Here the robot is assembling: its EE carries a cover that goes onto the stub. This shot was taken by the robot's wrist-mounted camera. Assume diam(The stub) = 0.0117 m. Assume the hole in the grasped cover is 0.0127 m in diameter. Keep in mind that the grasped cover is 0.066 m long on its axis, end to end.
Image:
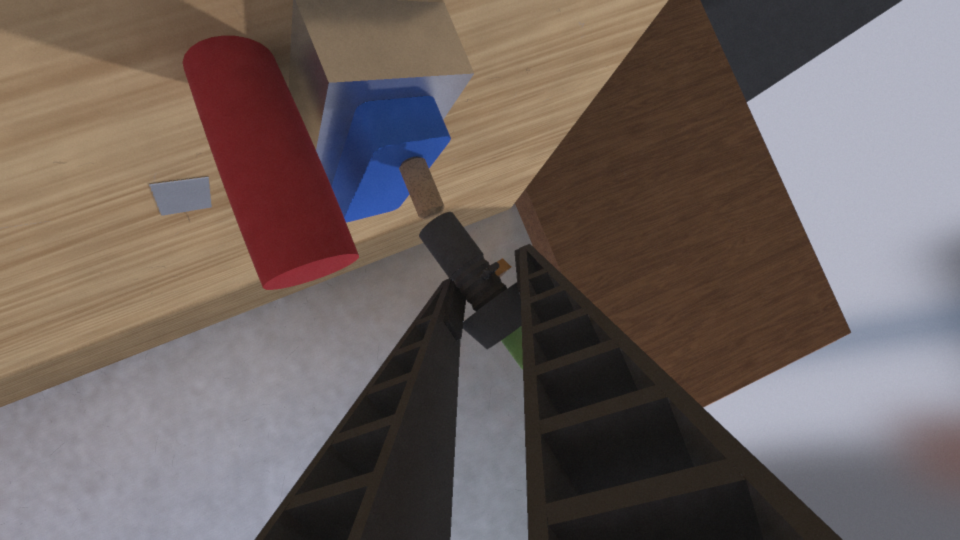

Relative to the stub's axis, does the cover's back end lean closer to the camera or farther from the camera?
closer
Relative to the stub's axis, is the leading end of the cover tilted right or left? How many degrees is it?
left, 14°
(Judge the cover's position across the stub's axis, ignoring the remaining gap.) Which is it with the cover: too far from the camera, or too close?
Too close to the camera, 4.5 mm.
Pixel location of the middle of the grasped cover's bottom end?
[435, 224]
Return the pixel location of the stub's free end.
[433, 215]
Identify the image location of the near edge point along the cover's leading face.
[433, 219]
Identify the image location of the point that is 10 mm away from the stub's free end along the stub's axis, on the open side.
[442, 237]
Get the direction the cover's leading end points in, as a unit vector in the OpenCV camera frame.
[-0.59, -0.80, 0.12]
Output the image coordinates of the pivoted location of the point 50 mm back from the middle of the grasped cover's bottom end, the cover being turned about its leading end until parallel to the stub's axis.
[483, 339]
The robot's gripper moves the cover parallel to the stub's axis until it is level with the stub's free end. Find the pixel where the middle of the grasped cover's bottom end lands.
[431, 213]
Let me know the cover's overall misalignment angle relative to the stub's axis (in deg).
15°
